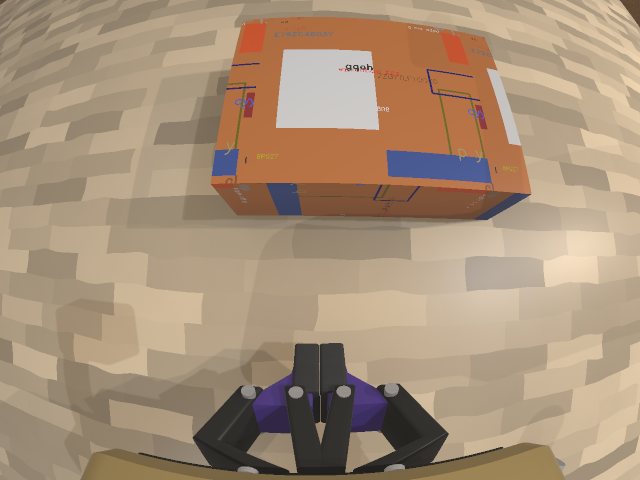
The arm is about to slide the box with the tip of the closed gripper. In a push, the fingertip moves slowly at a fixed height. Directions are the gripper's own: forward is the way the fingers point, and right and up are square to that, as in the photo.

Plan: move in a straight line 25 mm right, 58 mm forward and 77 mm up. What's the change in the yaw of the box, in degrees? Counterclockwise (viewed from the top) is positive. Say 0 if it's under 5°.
0
